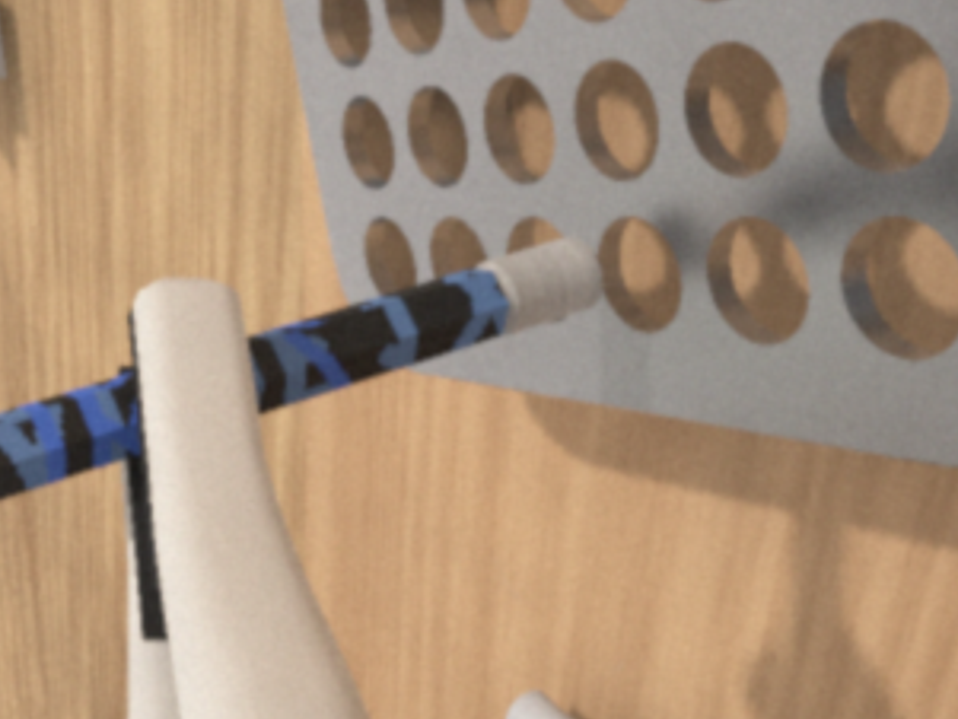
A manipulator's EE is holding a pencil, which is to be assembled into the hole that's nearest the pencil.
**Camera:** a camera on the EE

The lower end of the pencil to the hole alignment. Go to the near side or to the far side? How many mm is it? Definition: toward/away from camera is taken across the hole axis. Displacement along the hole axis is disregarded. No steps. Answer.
0.9 mm to the near side
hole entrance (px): (638, 275)
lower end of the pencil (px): (584, 270)
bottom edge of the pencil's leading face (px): (592, 296)
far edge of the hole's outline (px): (601, 286)
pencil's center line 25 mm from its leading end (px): (367, 339)
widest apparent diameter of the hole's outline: 120 px
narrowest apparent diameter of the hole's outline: 79 px
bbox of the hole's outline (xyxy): [597, 216, 681, 333]
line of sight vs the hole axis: 51°
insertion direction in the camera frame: [0.90, -0.28, 0.34]
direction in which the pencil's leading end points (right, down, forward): [0.90, -0.29, 0.34]

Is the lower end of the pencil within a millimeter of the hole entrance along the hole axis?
no
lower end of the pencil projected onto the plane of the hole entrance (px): (626, 257)
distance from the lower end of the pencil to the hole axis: 2.2 mm
